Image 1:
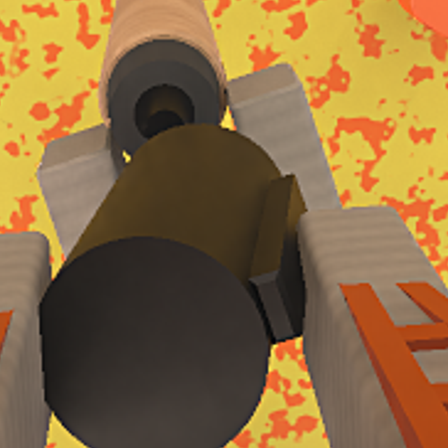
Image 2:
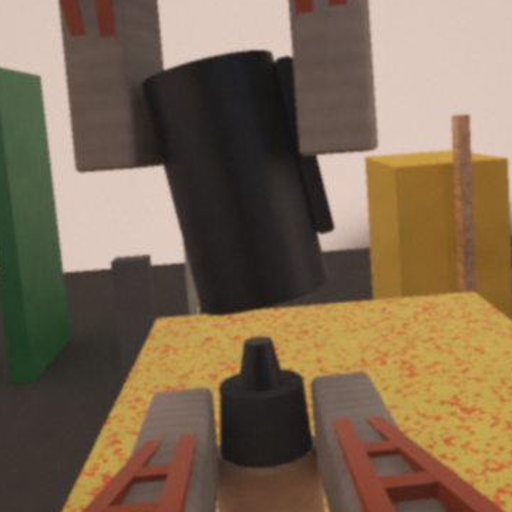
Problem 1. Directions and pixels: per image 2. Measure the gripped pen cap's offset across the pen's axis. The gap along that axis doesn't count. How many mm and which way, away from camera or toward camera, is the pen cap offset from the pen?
7.3 mm toward the camera.
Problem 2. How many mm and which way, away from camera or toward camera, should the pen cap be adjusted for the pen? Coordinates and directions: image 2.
7.3 mm away from the camera.
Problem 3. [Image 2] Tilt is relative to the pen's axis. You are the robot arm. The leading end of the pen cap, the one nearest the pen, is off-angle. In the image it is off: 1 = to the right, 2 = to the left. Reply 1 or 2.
1
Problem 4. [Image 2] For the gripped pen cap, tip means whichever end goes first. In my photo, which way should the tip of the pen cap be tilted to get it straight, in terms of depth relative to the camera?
Away from the camera
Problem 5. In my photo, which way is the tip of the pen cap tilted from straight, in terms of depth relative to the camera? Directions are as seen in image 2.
Toward the camera
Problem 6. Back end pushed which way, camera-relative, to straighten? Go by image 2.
Toward the camera.
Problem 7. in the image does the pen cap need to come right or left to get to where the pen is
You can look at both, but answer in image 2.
left
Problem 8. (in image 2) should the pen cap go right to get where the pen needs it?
no
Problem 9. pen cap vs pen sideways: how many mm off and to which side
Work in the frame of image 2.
1.7 mm, right
